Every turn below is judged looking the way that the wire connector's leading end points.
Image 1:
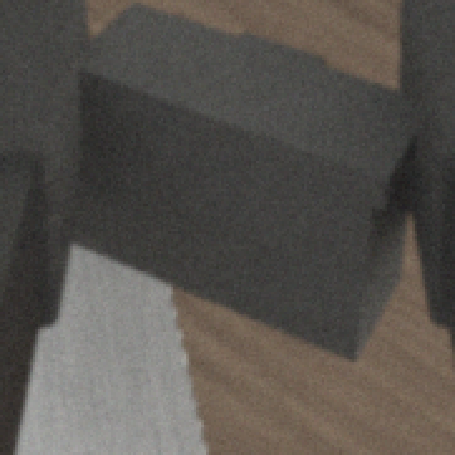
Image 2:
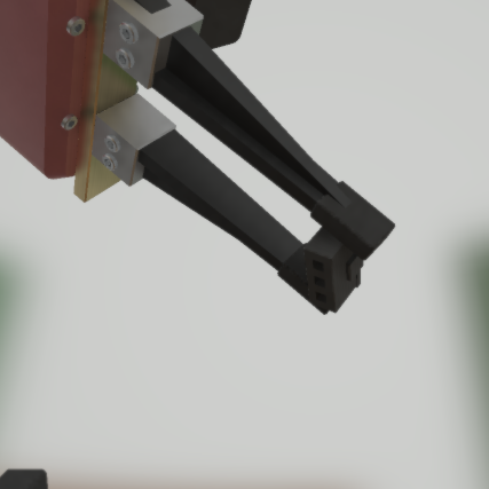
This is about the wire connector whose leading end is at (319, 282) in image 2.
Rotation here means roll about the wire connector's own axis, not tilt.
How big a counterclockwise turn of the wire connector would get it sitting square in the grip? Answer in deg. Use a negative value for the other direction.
26
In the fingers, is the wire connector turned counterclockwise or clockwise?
clockwise
